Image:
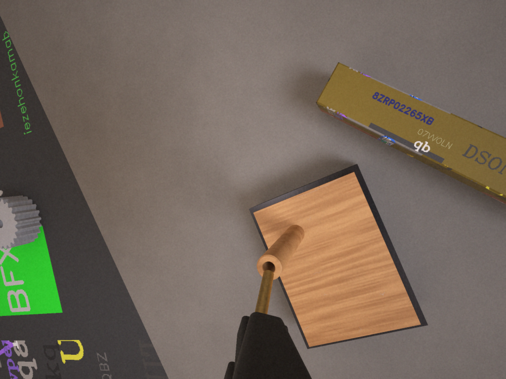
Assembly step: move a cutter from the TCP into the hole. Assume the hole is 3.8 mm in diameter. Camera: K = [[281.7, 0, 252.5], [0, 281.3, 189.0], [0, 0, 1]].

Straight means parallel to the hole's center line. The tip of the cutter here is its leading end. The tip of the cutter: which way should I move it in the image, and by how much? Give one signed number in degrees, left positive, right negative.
-8°
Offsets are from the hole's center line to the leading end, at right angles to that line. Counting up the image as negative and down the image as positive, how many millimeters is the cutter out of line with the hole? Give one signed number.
+0.8 mm
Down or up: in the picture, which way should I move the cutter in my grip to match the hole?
up
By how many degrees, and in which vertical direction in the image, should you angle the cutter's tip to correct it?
20° down
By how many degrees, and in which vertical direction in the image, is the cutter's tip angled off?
20° up
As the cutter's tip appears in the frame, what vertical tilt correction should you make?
Tip tilted down
